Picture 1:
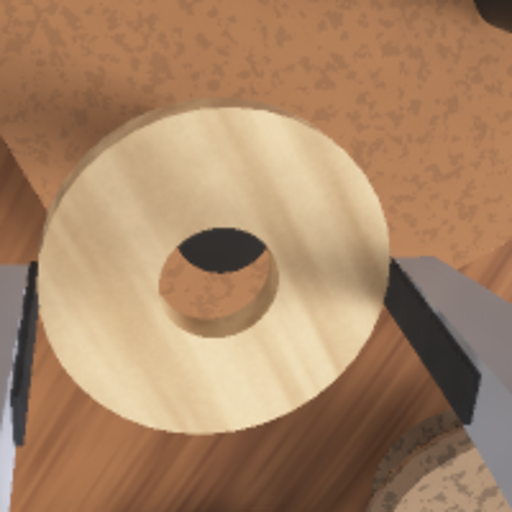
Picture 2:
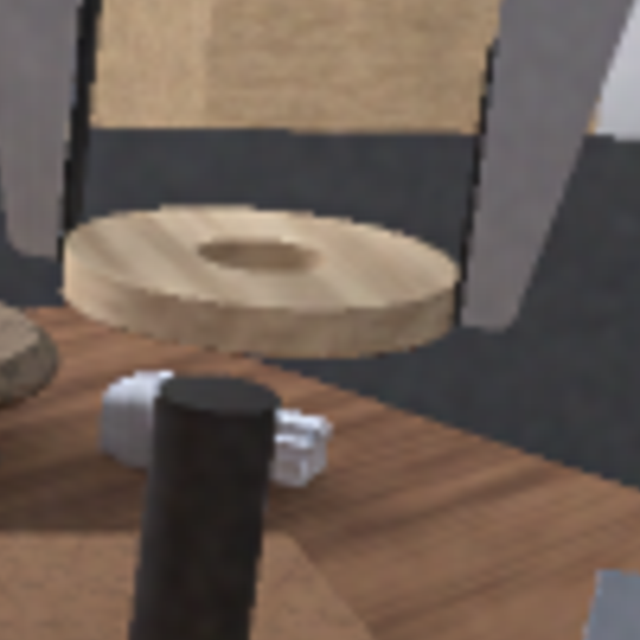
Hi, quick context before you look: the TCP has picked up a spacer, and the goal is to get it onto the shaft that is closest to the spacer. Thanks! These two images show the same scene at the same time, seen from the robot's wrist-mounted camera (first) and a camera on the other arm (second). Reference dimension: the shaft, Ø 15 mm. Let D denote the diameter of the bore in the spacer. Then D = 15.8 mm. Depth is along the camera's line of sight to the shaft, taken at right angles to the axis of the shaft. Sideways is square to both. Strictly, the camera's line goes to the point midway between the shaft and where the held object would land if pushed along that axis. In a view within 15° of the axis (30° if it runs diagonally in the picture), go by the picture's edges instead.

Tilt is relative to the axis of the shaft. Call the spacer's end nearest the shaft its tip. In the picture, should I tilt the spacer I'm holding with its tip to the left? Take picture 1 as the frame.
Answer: No
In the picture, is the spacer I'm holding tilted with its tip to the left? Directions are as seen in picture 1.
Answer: Yes
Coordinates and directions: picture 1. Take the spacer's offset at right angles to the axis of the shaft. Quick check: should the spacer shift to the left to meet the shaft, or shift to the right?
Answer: It should shift to the right.
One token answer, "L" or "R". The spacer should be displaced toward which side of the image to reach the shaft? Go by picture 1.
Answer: R
